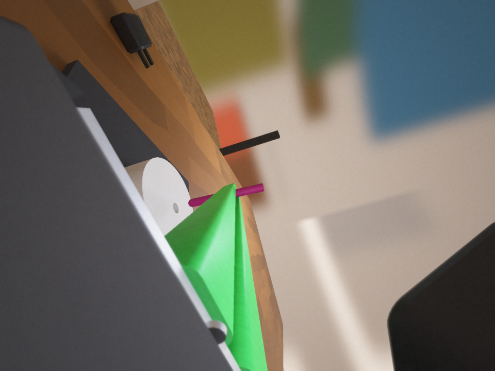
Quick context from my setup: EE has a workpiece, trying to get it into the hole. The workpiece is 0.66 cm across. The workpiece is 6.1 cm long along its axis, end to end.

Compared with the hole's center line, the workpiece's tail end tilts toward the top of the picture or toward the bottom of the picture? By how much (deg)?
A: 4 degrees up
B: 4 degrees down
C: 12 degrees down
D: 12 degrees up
B
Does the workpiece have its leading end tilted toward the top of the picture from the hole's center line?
Yes
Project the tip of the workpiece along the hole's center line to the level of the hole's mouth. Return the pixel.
[175, 207]
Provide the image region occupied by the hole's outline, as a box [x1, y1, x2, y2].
[173, 202, 178, 213]
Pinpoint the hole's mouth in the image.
[175, 208]
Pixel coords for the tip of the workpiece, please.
[188, 203]
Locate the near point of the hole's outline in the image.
[173, 208]
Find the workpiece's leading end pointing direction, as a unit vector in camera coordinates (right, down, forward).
[-0.98, 0.22, -0.01]
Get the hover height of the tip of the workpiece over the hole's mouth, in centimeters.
1.12 cm
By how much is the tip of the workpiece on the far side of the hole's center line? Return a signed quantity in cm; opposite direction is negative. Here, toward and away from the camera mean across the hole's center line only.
-0.07
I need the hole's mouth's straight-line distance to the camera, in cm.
16.4 cm
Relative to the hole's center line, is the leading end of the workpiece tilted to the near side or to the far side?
Near side
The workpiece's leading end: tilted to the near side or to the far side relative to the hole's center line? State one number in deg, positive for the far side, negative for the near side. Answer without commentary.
-5
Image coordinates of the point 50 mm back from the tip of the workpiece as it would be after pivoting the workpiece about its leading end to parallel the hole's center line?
[248, 185]
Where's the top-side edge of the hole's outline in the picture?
[174, 202]
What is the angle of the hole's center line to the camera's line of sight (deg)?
64 degrees
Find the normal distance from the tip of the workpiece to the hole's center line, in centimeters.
0.08 cm
